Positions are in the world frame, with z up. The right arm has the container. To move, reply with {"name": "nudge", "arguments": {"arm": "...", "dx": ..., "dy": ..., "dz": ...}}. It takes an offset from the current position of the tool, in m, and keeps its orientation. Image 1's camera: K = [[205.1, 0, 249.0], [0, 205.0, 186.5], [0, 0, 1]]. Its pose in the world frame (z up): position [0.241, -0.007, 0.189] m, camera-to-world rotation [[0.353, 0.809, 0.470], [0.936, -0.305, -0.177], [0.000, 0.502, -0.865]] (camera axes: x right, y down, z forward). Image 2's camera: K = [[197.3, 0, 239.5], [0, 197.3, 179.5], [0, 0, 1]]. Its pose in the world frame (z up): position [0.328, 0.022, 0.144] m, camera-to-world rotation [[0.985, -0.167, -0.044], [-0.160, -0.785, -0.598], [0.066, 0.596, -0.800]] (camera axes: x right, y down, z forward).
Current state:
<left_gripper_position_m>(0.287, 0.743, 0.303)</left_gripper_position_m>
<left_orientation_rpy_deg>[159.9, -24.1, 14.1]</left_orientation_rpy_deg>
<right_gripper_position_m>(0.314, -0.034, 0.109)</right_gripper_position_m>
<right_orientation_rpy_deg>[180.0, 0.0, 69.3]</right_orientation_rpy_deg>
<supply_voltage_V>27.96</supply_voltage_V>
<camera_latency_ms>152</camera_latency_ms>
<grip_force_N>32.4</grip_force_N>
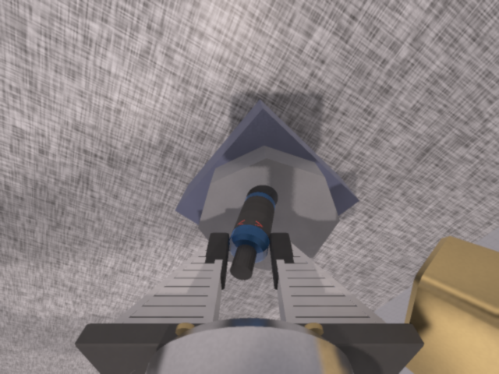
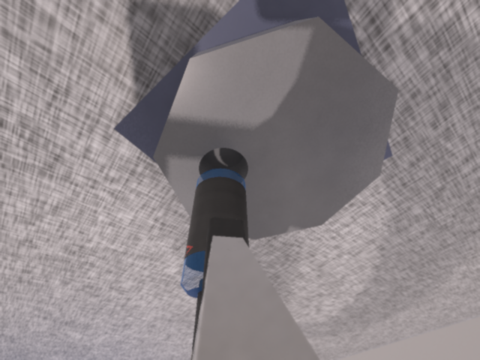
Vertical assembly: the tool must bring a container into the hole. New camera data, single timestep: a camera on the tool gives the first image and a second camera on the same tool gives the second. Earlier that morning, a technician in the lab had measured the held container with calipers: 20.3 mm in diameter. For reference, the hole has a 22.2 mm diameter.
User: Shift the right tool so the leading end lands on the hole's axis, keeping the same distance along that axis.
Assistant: {"name": "nudge", "arguments": {"arm": "right", "dx": 0.001, "dy": 0.001, "dz": 0.000}}

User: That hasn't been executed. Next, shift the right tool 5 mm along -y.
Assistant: {"name": "nudge", "arguments": {"arm": "right", "dx": 0.000, "dy": -0.005, "dz": 0.000}}

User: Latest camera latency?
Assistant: 152 ms
